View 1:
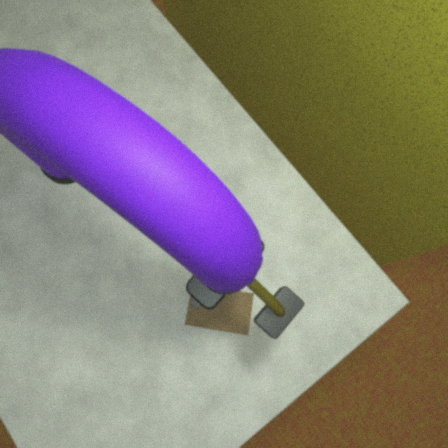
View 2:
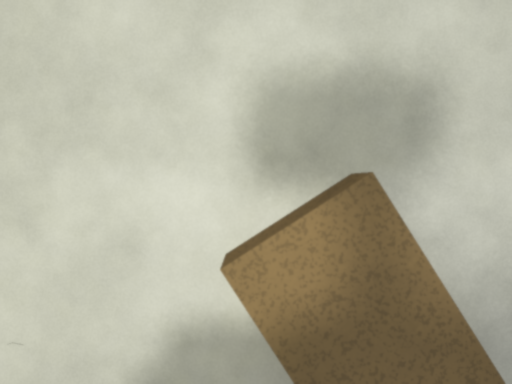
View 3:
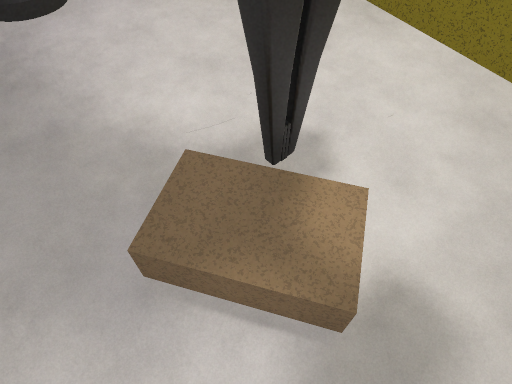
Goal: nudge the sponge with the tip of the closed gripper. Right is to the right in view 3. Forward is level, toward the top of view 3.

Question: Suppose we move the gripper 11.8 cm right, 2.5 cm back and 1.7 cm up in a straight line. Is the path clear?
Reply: Yes
